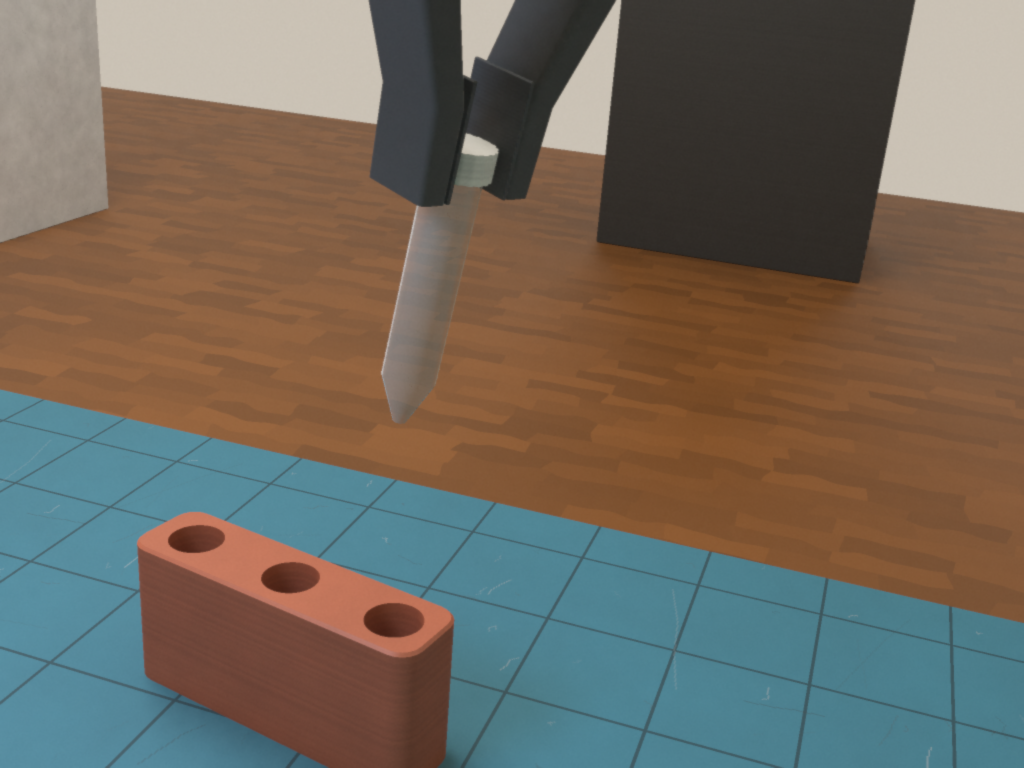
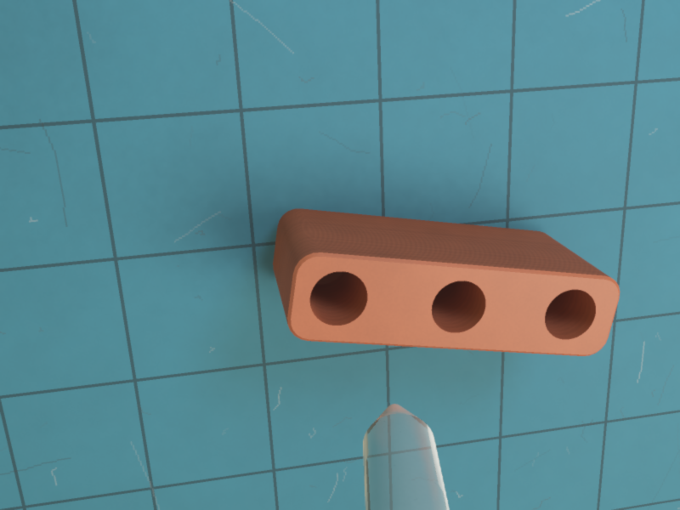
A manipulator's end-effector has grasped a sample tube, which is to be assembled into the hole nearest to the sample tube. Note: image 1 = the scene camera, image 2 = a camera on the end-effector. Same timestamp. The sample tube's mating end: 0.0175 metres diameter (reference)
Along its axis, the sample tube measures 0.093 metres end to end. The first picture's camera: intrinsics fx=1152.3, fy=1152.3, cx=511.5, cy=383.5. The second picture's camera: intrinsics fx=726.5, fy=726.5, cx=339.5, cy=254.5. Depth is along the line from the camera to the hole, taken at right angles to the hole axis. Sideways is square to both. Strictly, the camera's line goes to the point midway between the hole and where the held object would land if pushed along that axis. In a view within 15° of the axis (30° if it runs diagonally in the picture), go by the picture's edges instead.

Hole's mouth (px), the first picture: (394, 619)
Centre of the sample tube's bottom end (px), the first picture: (399, 420)
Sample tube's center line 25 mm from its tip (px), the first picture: (414, 351)
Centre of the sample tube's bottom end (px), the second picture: (394, 411)
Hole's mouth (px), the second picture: (338, 298)
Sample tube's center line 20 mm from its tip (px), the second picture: (400, 455)
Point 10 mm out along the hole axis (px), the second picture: (344, 309)
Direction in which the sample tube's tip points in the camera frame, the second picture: [0.01, -0.32, 0.95]
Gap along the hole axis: 74 mm
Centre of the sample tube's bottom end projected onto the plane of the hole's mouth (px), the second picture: (343, 302)
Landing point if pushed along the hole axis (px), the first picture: (391, 616)
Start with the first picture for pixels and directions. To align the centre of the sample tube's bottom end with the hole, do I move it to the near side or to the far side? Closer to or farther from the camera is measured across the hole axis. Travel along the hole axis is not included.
Near side
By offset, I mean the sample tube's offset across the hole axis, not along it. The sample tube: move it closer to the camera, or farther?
Closer
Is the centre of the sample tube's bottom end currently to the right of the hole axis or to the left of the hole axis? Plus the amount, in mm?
1 mm left
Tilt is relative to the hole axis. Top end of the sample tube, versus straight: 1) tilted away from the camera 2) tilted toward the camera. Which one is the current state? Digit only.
2
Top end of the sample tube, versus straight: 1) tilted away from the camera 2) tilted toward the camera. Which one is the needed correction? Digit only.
1
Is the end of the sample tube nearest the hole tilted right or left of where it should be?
left
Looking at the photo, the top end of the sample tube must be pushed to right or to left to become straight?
left
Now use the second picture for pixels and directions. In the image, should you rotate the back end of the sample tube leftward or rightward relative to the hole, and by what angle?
Rightward, 9°
